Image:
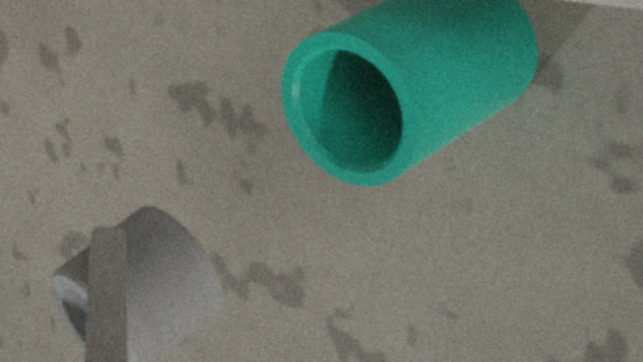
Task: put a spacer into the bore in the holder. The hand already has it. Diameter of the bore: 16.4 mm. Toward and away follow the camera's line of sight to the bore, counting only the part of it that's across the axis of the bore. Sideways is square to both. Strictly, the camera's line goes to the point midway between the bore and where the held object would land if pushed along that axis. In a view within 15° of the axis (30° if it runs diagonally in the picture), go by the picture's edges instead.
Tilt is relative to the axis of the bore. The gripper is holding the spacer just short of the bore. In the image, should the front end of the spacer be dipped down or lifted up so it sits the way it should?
down
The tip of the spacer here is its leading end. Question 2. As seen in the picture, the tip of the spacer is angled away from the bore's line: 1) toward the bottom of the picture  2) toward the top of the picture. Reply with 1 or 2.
2
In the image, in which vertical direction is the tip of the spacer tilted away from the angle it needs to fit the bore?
Up
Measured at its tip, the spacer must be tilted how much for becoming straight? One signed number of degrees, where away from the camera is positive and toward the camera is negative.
+12°
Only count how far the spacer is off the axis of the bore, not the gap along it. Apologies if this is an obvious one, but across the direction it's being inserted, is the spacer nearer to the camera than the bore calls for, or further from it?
further
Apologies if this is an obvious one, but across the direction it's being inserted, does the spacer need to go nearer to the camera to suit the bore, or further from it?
nearer
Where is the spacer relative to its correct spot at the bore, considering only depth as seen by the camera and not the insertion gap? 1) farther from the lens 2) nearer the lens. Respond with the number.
1
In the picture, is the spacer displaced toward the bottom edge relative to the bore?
Yes
